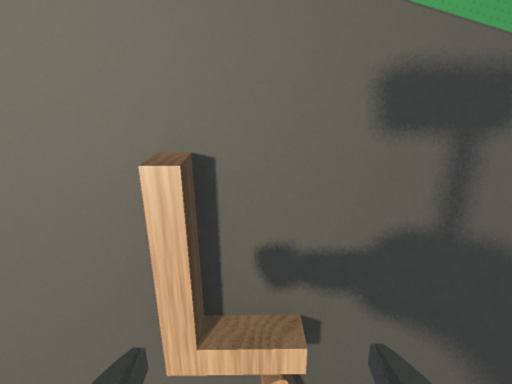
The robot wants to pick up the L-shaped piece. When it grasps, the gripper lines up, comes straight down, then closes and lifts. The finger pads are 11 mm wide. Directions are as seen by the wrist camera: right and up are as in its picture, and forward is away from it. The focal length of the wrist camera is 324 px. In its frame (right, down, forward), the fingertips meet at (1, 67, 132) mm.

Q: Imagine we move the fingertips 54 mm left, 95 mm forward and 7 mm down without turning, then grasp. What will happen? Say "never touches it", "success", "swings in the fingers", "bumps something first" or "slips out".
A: success

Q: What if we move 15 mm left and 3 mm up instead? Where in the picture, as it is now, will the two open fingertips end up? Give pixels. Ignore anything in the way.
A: (109, 351) and (330, 347)

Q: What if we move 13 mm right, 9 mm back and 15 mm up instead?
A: (174, 331) and (412, 327)

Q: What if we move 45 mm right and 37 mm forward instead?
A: (256, 321) and (430, 318)
